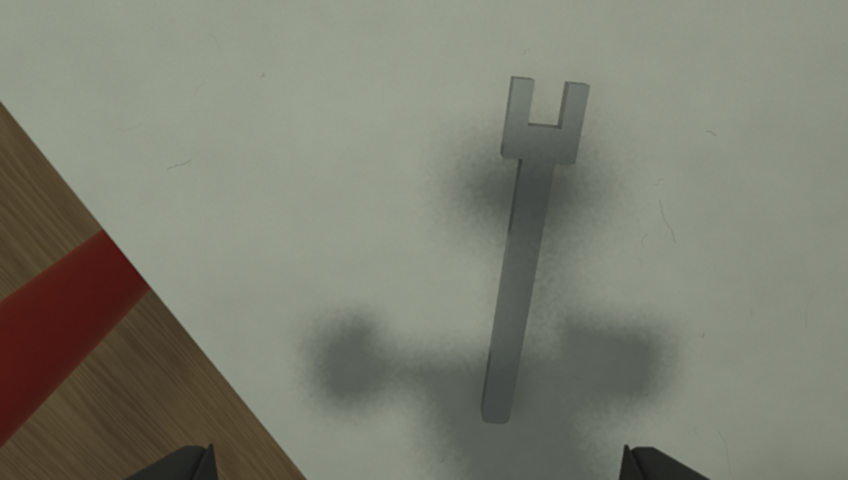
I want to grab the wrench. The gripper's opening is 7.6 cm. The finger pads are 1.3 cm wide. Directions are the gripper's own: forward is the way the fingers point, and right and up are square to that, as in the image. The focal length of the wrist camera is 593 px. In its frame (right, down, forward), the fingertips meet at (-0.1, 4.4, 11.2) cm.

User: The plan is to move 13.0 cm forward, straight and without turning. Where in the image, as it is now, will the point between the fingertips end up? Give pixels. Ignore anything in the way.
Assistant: (420, 227)

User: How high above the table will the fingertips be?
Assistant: 3.6 cm

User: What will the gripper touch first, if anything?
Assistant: Nothing

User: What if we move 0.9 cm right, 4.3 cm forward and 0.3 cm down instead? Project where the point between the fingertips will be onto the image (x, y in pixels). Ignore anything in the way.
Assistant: (453, 359)

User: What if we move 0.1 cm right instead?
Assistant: (424, 471)

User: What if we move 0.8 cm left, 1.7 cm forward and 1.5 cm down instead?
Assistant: (383, 468)

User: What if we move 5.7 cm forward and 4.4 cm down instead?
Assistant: (419, 445)

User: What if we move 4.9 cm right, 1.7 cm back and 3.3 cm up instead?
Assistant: (762, 377)

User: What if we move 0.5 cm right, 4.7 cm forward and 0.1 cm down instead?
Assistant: (439, 343)
